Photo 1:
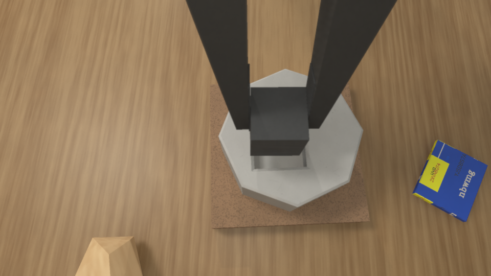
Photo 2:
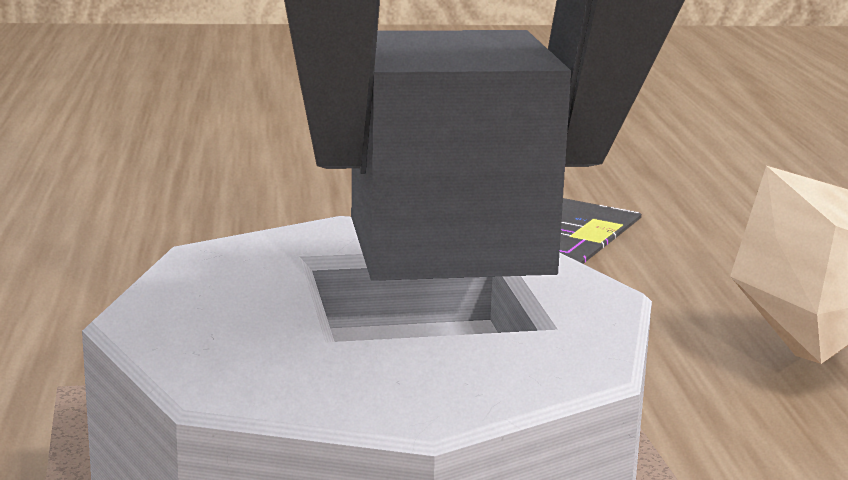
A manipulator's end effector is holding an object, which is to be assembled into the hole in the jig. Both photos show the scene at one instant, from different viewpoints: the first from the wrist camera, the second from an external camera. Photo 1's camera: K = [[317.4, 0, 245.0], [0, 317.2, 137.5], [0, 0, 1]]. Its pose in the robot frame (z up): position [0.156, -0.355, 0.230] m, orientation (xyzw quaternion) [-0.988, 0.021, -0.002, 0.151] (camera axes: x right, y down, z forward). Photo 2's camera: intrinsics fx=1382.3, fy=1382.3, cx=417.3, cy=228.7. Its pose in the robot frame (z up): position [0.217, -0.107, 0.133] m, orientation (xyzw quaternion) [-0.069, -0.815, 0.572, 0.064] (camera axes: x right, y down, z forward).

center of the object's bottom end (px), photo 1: (273, 132)
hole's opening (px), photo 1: (279, 141)
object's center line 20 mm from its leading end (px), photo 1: (277, 120)
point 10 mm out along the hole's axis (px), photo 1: (280, 136)
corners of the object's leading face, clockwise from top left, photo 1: (249, 110), (296, 110), (299, 155), (250, 155)
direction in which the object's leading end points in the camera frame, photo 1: [0.00, 0.30, 0.95]
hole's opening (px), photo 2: (421, 291)
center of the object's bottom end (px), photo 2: (449, 244)
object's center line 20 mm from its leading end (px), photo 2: (453, 116)
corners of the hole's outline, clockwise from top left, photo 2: (311, 260), (493, 252), (542, 325), (336, 336)
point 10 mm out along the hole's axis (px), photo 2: (422, 230)
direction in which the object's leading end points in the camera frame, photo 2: [-0.03, 0.94, 0.34]
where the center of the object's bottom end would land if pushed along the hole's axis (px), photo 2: (447, 297)
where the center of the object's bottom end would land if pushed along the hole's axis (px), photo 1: (272, 137)

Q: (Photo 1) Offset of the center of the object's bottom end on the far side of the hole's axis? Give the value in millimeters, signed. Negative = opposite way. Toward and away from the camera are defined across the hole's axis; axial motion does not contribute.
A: 1.7

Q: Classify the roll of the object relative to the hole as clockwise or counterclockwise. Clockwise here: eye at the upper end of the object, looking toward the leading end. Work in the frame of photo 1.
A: clockwise

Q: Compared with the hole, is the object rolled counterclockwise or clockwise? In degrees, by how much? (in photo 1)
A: 2 deg clockwise

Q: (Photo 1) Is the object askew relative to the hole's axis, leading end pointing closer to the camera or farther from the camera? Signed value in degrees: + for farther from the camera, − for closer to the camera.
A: 0

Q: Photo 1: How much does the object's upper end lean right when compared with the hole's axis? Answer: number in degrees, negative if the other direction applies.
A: 0
